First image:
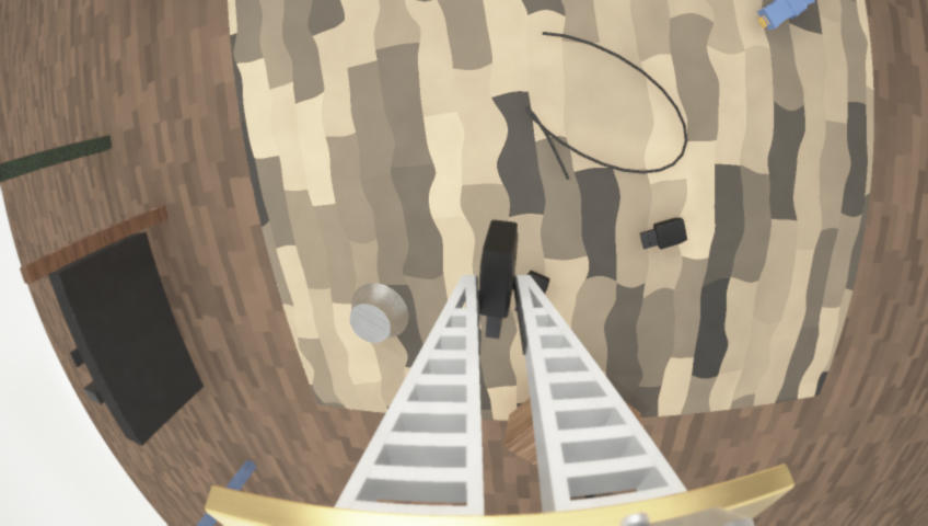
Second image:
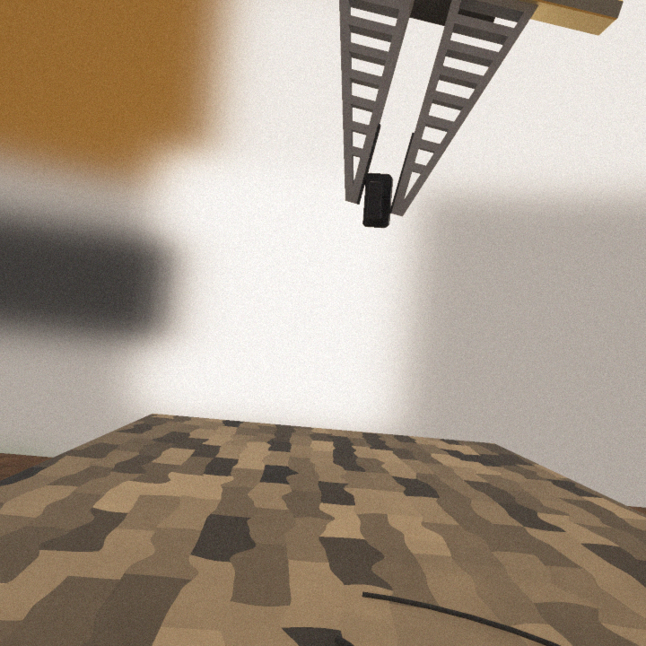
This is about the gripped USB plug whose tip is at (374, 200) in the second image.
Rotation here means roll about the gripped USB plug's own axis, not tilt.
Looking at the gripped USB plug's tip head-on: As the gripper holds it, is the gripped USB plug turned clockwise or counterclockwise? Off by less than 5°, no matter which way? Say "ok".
counterclockwise
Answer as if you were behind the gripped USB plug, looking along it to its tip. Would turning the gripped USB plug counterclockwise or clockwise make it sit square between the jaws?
counterclockwise
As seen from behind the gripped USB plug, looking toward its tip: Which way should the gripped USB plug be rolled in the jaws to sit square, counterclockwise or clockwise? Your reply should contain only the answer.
counterclockwise
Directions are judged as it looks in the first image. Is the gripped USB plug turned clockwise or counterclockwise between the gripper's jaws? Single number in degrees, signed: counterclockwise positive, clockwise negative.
-12
